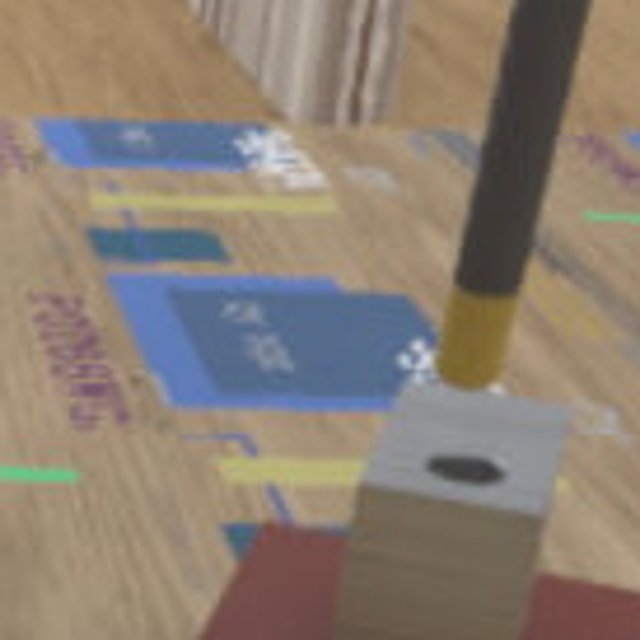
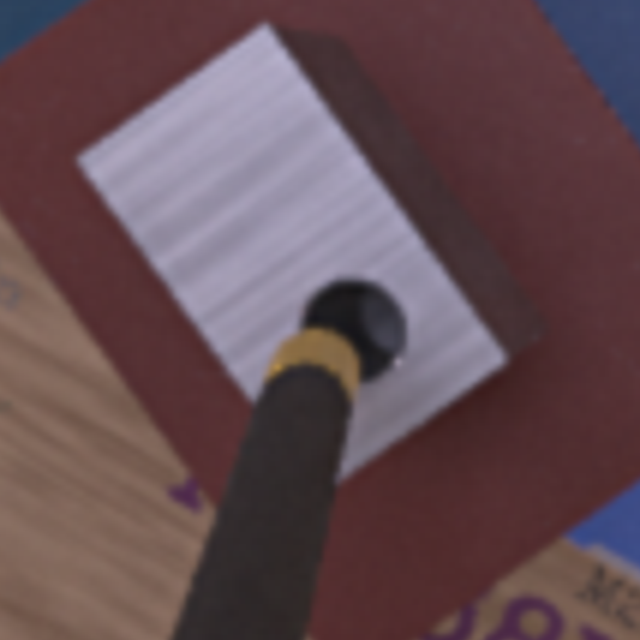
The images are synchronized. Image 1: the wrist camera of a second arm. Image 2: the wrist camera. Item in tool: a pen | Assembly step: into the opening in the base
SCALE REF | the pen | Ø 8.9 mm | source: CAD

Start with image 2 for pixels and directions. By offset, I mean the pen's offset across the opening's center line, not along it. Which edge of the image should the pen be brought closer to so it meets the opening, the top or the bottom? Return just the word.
top
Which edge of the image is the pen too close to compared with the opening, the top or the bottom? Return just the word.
bottom
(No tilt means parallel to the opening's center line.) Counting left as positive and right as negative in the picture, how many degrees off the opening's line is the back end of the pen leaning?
-9°
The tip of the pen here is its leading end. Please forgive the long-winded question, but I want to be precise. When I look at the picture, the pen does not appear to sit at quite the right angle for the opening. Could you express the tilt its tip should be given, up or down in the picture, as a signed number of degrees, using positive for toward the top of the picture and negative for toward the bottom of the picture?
-8°
